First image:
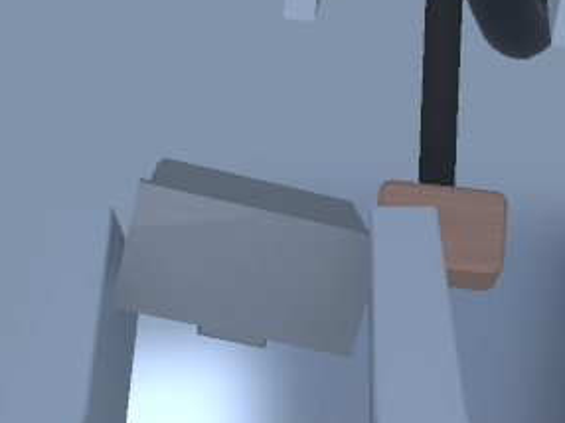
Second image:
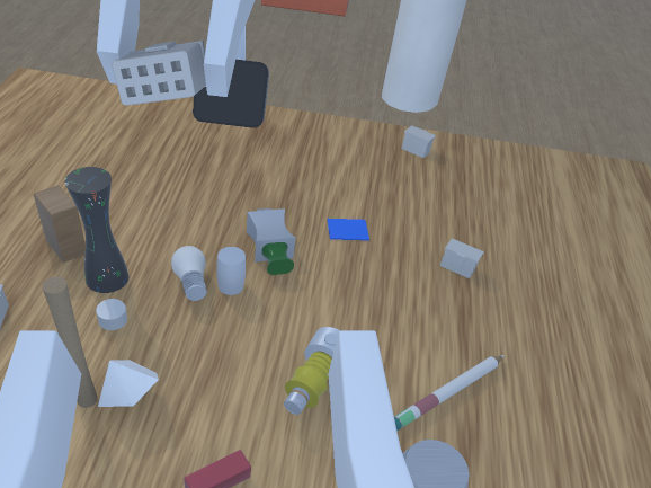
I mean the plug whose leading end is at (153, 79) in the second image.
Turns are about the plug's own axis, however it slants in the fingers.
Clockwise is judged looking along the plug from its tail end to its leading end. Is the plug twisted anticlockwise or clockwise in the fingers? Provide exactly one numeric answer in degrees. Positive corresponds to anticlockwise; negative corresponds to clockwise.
-15

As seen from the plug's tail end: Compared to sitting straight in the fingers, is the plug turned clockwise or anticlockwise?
clockwise

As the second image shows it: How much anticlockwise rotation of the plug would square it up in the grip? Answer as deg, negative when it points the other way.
-15

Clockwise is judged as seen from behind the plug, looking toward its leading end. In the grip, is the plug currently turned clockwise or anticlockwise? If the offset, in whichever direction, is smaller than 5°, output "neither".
clockwise

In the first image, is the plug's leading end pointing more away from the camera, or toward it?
away
